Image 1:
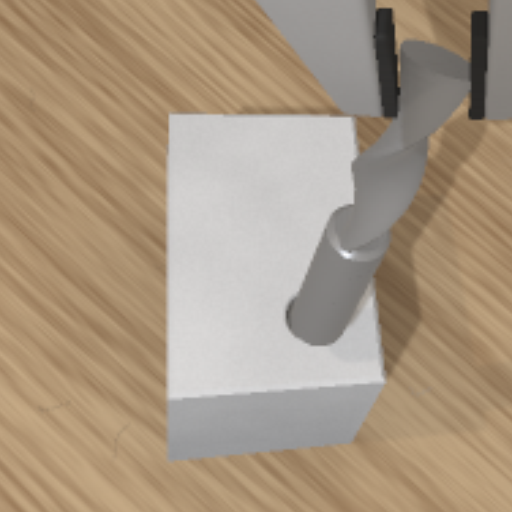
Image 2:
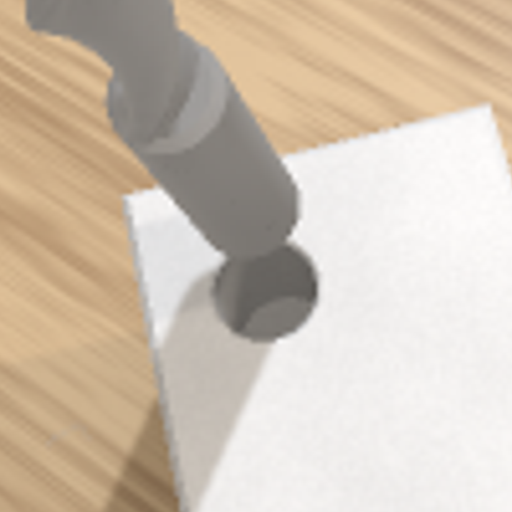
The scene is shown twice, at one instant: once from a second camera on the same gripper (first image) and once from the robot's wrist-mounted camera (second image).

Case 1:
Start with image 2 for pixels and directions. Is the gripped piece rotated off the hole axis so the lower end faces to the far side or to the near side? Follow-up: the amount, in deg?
Far side, 2 degrees

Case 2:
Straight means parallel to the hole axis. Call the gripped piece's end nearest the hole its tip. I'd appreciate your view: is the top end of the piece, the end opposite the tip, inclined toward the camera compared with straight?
Yes

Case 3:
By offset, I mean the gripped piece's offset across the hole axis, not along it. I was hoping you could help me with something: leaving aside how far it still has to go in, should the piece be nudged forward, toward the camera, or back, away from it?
forward

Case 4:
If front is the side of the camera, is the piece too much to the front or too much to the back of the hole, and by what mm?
Too much to the back, 5.5 mm.

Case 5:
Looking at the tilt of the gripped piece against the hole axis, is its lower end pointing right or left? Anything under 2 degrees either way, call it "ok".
Right

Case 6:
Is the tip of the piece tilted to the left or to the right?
The tip is tilted to the right.
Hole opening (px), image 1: (314, 314)
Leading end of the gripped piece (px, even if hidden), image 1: (317, 322)
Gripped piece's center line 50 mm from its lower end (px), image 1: (376, 194)
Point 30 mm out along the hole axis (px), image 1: (333, 255)
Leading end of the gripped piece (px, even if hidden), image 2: (250, 210)
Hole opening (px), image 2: (264, 288)
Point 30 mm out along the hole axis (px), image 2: (222, 192)
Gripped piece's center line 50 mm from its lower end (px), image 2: (129, 44)
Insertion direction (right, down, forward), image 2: [0.21, 0.45, 0.87]
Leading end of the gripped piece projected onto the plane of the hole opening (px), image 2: (262, 240)
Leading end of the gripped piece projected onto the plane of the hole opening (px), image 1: (311, 339)

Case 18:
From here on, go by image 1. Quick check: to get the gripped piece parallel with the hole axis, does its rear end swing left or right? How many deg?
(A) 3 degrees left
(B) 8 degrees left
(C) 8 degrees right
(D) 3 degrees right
A

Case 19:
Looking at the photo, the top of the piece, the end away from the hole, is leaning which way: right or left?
right
